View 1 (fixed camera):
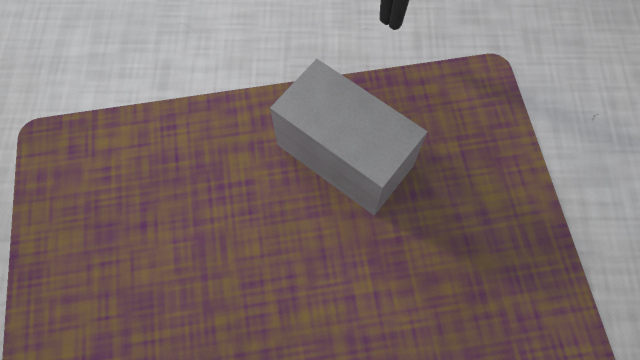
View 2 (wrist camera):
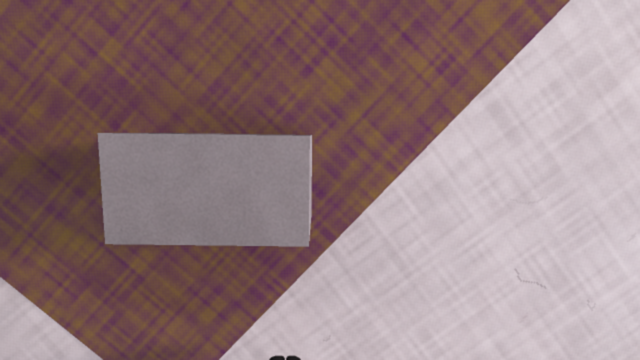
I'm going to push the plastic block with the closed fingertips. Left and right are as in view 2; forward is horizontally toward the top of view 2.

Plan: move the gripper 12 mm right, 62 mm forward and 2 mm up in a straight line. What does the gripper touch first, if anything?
The plastic block
